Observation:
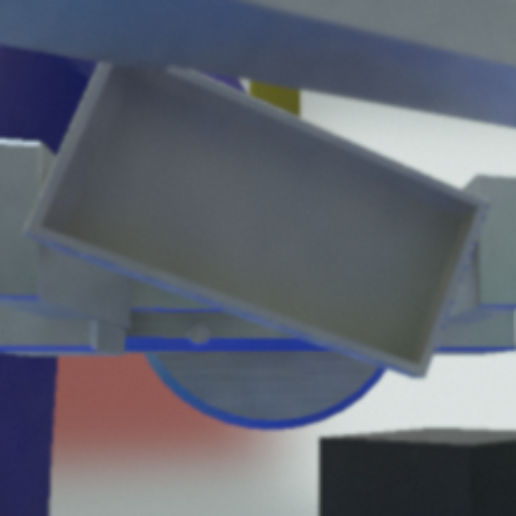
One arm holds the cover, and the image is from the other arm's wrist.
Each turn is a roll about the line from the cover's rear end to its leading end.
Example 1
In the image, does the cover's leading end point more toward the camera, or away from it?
Toward

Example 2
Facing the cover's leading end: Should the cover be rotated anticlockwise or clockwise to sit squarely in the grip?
Anticlockwise

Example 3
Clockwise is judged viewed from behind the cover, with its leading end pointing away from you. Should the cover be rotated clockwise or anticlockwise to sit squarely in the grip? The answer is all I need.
Clockwise
